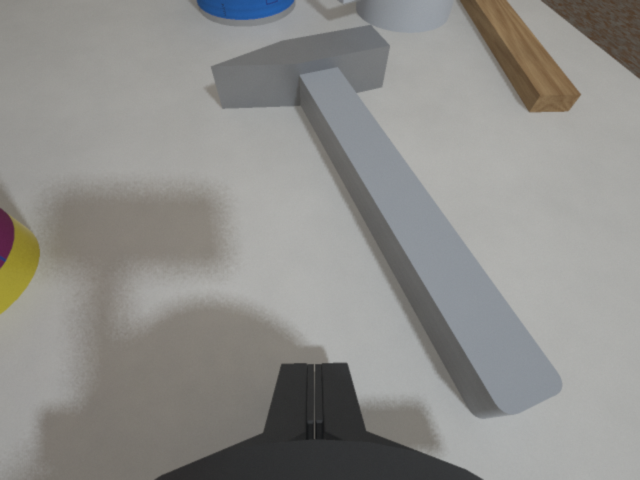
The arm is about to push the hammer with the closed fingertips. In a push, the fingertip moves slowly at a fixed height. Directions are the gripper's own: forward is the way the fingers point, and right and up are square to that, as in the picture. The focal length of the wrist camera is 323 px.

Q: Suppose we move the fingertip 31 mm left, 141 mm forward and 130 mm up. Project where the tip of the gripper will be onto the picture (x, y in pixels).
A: (265, 68)

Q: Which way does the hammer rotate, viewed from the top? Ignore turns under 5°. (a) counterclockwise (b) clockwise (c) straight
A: b
